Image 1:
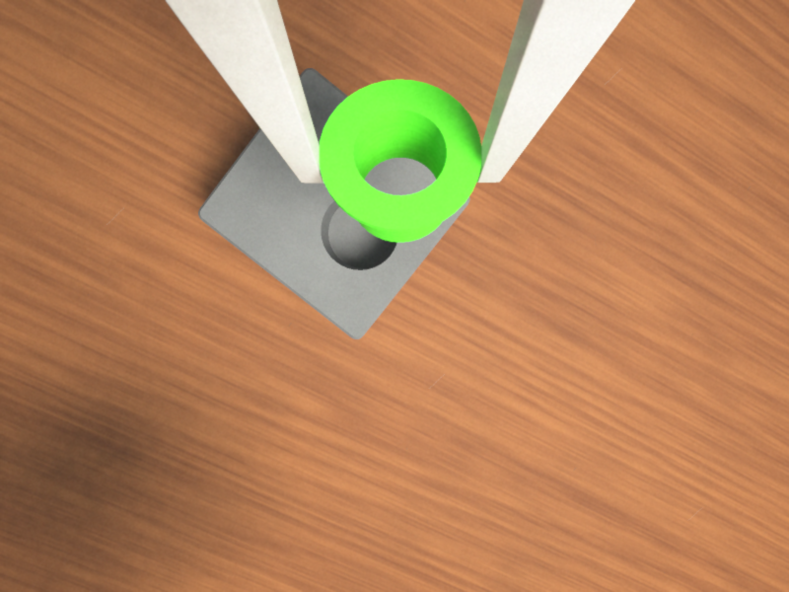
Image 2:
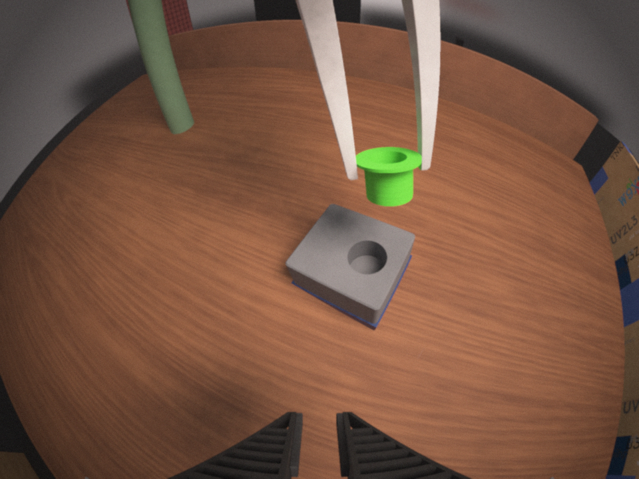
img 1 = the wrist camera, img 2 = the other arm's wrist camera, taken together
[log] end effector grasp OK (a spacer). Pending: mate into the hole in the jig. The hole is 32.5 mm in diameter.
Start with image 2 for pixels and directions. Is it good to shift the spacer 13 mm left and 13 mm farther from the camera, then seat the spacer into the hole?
Not yet. That move goes the wrong way. Tilt the spacer's back end 5° right and 16° closer to the camera, pivoting on its leading end. Shift the spacer 13 mm left and 13 mm closer to the camera. Then slide it straight in.
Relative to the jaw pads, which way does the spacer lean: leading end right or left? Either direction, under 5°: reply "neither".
neither
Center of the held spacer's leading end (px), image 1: x=400, y=193
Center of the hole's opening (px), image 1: x=359, y=231
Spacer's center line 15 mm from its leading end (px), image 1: x=400, y=171
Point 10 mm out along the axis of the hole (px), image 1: x=358, y=230
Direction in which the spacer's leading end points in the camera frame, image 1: [0.01, 0.22, 0.98]
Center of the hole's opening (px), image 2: x=367, y=256
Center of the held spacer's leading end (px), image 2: x=389, y=194
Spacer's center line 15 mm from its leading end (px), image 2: x=388, y=173
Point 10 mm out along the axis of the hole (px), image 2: x=367, y=249
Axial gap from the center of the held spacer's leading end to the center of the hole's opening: 58 mm
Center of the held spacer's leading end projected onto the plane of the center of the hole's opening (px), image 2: x=384, y=244
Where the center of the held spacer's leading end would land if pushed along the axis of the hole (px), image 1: x=399, y=209
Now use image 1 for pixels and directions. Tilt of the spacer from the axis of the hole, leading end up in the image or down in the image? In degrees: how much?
17° down
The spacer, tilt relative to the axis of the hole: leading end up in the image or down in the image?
Down
